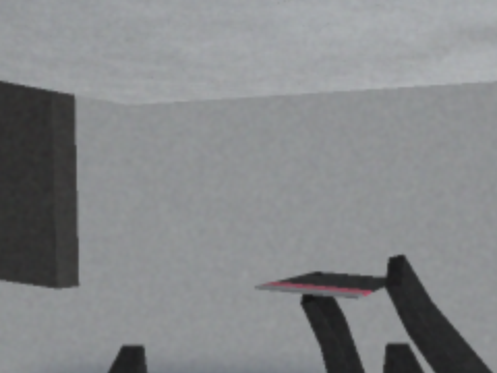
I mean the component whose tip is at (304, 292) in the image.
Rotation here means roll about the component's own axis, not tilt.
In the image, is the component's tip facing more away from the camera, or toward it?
Toward
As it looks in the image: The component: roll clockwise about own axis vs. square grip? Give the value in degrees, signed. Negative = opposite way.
16
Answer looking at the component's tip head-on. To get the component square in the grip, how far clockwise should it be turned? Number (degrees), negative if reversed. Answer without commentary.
-16
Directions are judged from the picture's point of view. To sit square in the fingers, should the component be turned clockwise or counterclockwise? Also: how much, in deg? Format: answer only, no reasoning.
Counterclockwise, 16 degrees
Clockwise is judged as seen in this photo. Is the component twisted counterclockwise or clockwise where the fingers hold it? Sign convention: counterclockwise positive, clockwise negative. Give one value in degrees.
-16
